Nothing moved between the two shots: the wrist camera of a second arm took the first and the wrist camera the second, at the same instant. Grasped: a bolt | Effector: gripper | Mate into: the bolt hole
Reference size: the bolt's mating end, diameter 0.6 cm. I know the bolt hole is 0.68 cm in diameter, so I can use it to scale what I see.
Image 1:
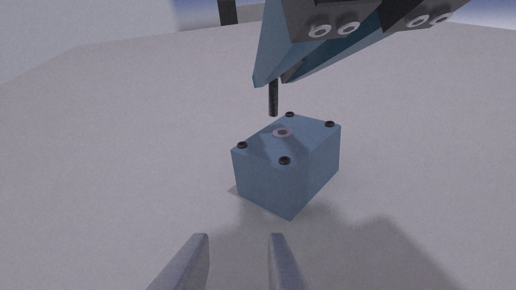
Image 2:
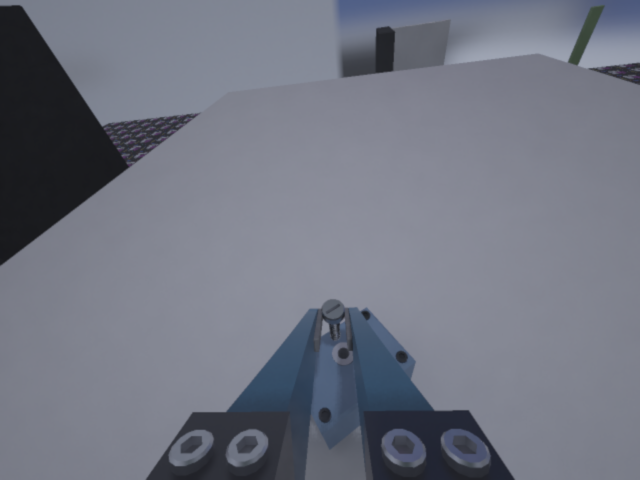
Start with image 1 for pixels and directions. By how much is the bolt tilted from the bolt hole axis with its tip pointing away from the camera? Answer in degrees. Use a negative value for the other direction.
3
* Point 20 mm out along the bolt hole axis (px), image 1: (280, 103)
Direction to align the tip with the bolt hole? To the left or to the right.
Right
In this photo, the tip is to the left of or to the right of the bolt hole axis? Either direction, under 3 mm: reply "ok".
Left
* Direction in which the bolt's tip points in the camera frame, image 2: [0.08, 0.68, 0.73]
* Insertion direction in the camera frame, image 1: [0.10, 0.86, 0.51]
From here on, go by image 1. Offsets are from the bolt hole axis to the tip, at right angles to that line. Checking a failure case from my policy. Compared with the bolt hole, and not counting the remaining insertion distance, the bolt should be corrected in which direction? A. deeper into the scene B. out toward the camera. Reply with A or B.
B
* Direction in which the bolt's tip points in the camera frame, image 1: [0.03, 0.83, 0.56]
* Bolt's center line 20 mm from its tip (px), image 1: (273, 85)
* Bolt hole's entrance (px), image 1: (282, 132)
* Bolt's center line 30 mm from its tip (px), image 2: (333, 309)
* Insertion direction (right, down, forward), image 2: [0.13, 0.73, 0.67]
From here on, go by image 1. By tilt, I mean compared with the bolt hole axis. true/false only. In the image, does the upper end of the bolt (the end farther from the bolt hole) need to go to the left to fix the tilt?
true
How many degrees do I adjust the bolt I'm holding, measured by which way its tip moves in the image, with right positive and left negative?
4°
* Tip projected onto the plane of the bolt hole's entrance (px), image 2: (336, 344)
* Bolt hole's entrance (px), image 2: (343, 353)
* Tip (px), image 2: (335, 335)
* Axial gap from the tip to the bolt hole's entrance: 10.8 mm
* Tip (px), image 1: (273, 115)
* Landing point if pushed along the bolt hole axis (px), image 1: (274, 130)
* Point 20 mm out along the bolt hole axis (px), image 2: (340, 336)
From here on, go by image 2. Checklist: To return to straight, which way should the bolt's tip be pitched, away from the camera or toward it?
The tip should be pitched 5° toward the camera.
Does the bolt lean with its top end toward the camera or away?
toward
